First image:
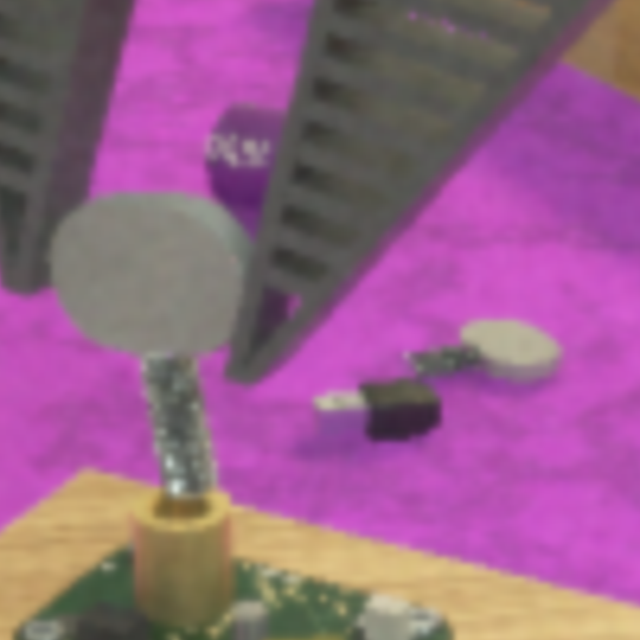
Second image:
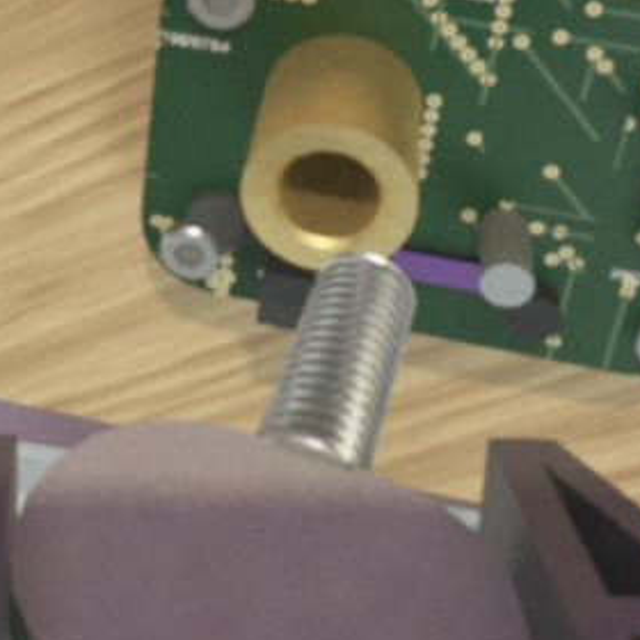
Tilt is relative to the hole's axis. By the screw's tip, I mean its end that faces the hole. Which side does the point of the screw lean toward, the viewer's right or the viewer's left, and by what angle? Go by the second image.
The viewer's right, 8°
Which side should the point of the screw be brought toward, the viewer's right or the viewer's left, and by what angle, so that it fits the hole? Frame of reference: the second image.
The viewer's left, 8°
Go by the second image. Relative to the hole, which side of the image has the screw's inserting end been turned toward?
Right
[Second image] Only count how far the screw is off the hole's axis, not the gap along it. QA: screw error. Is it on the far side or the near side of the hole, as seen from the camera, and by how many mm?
Far side, 4.0 mm
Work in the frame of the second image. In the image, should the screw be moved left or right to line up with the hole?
Left
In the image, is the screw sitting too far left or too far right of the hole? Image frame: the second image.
Right
